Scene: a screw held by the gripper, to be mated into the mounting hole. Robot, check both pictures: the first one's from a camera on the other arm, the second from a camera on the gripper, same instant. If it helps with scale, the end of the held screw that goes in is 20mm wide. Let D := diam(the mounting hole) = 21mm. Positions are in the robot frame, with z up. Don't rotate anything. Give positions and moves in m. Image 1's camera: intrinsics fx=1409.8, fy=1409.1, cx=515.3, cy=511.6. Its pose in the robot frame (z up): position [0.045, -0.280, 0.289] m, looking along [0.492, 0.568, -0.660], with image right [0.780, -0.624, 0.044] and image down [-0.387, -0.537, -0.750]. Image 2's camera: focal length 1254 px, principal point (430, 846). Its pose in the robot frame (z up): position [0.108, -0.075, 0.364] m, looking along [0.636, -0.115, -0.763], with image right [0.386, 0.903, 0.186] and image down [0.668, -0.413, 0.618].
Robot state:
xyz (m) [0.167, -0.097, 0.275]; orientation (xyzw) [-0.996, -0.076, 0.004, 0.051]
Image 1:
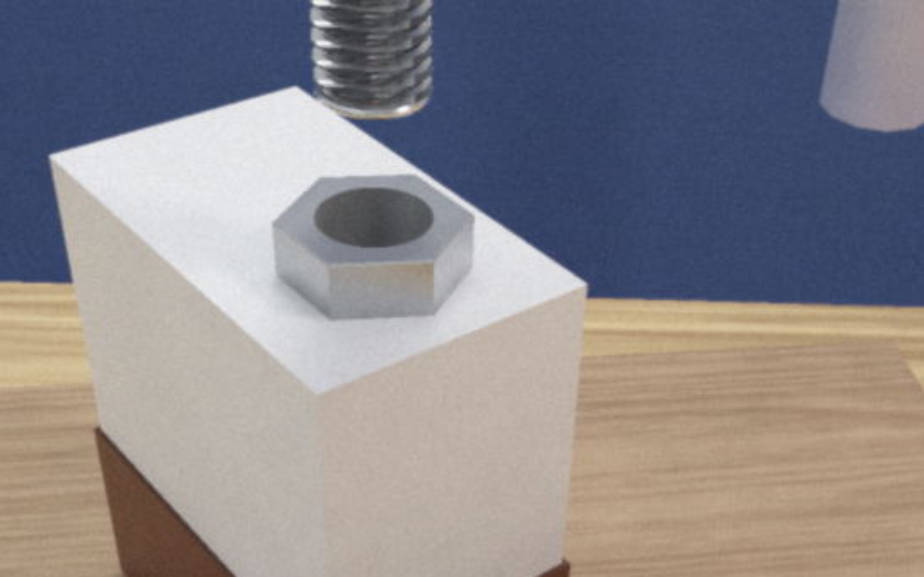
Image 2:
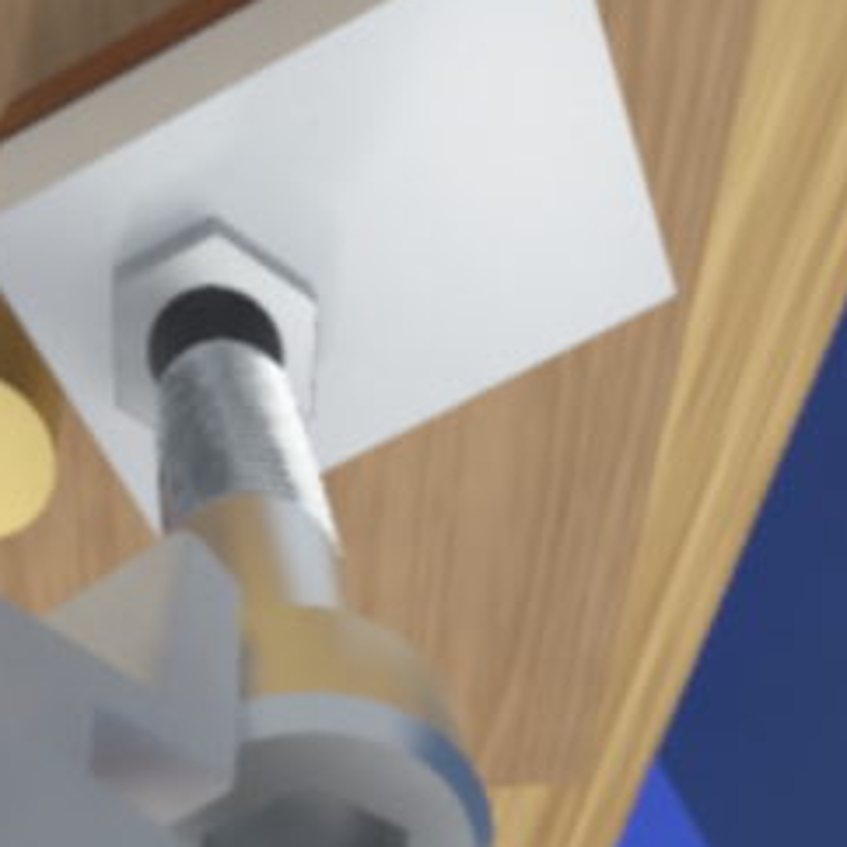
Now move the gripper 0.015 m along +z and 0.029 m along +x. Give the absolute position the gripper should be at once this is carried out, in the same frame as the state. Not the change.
[0.196, -0.097, 0.290]
